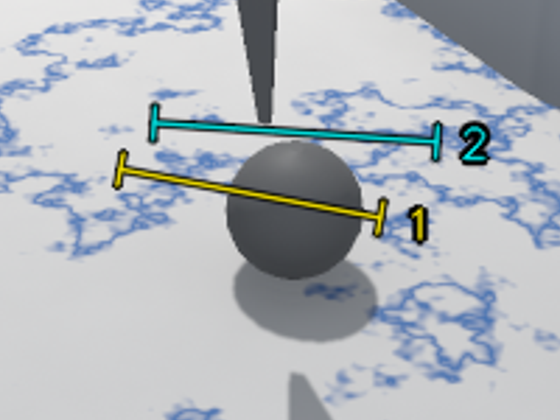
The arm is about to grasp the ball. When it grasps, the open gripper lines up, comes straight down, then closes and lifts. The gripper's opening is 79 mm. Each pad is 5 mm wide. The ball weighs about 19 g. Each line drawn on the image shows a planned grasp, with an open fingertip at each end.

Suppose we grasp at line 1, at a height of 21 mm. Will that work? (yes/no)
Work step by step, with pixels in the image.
Open fingertips: [120, 169] and [380, 217]
Way in: clear.
The fingers overlap it by 18 mm from their tips.
Width at the pads: 38 mm
Once gripped, the pads press on it about 10° from head-on.
Weight: about 19 g
Center of mass: [294, 209], 2 mm horizontally from the middle of where it's gripped
The pads can hold that.
Answer: yes
